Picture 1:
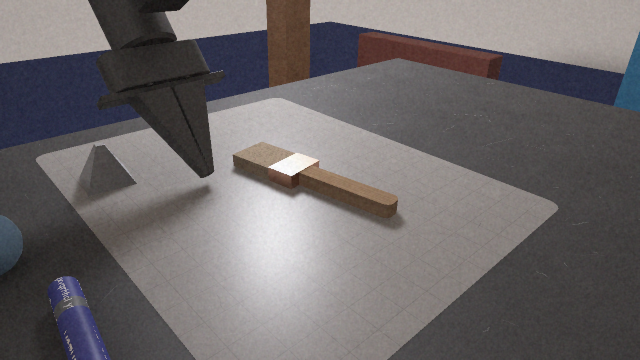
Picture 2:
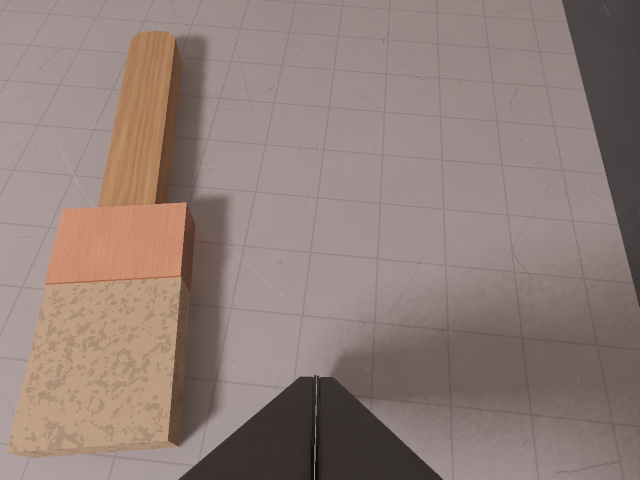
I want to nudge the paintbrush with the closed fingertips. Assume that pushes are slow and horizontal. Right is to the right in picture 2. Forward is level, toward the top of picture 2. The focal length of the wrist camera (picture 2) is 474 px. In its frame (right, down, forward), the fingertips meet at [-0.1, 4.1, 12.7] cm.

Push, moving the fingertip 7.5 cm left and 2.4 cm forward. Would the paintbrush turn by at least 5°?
Yes.

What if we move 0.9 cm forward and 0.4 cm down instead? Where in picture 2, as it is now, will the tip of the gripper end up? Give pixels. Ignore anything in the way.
[318, 366]

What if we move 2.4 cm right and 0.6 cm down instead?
[403, 398]
